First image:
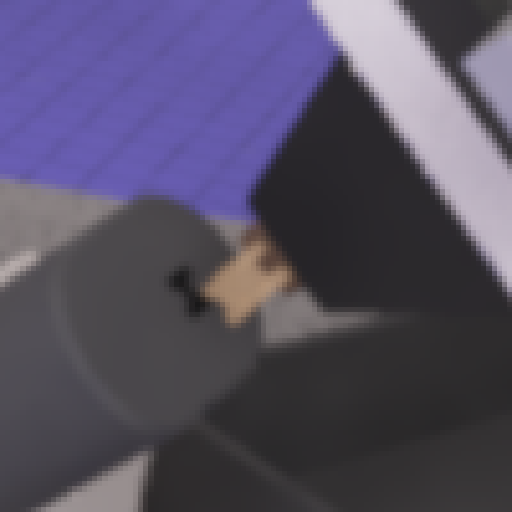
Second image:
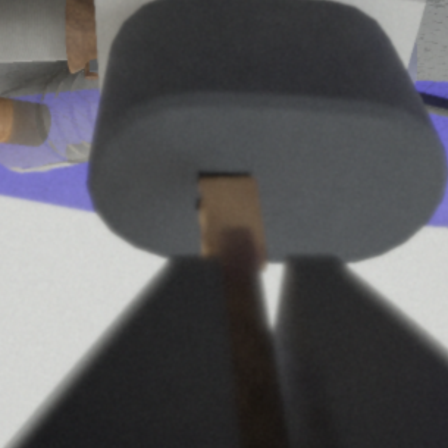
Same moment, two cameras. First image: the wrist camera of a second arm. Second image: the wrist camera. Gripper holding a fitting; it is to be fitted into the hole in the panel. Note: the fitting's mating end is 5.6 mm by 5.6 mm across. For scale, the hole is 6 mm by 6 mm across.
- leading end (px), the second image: (227,194)
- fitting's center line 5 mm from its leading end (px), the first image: (253,275)
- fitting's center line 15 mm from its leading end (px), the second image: (240,323)
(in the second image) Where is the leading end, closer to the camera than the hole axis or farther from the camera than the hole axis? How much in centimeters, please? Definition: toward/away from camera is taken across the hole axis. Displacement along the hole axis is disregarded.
0.3 cm closer
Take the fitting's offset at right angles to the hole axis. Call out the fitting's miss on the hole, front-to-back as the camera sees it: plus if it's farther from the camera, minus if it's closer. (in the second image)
-3 mm
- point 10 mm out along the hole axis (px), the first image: (252,254)
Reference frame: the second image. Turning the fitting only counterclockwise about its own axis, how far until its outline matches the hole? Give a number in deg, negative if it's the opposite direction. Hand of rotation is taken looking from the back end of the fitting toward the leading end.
-2
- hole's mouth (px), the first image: (189,292)
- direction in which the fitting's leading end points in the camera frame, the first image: [-0.51, 0.53, 0.67]
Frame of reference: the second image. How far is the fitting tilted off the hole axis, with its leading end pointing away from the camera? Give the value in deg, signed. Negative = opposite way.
-9
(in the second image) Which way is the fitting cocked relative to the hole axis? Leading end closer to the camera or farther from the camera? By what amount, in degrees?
9 deg closer
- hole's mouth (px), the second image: (223,191)
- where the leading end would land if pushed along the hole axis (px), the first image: (202,313)
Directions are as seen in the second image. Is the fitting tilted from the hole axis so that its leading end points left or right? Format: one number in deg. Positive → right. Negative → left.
-2
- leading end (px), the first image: (226,298)
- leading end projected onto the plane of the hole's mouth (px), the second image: (225,171)
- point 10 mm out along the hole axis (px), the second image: (227,257)
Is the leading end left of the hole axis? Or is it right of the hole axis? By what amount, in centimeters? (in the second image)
0.0 cm
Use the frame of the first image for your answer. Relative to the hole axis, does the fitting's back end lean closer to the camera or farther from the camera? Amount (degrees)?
3 deg closer
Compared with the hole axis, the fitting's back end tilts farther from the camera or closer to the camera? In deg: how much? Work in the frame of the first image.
3 deg closer
